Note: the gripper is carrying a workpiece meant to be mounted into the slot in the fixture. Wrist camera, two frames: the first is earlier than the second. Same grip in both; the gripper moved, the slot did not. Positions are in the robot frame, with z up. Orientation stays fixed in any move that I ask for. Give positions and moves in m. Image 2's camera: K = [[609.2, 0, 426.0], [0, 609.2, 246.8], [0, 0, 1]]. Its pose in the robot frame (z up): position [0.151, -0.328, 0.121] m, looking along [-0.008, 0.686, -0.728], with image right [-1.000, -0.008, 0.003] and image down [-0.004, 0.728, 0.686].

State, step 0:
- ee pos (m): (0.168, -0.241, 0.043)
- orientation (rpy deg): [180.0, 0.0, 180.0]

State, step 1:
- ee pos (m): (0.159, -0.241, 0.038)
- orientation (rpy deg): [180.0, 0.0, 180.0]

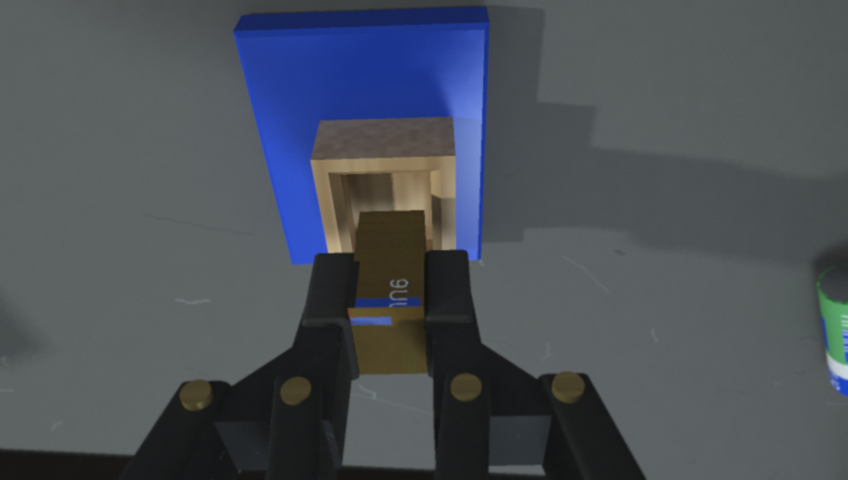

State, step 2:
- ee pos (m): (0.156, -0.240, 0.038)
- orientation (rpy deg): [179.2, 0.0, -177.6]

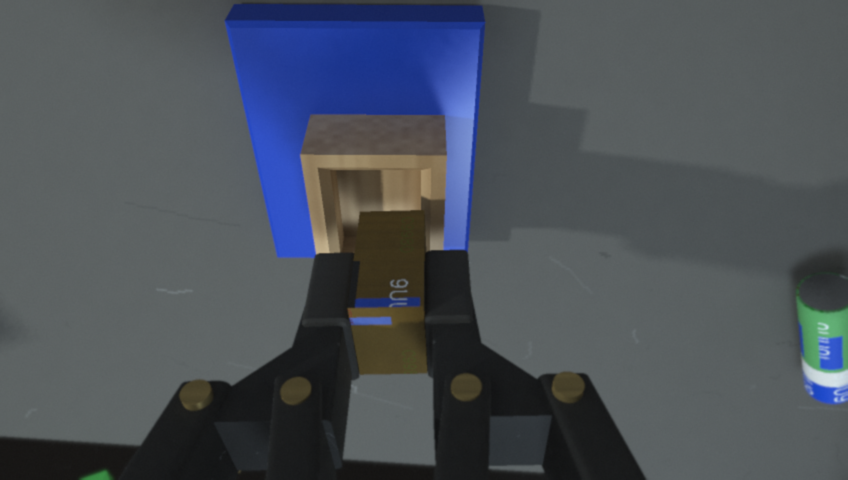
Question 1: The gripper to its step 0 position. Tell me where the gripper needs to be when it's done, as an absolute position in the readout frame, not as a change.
(0.168, -0.241, 0.043)

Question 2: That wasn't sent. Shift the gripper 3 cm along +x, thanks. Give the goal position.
(0.186, -0.240, 0.038)

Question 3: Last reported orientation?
[179.2, 0.0, -177.6]
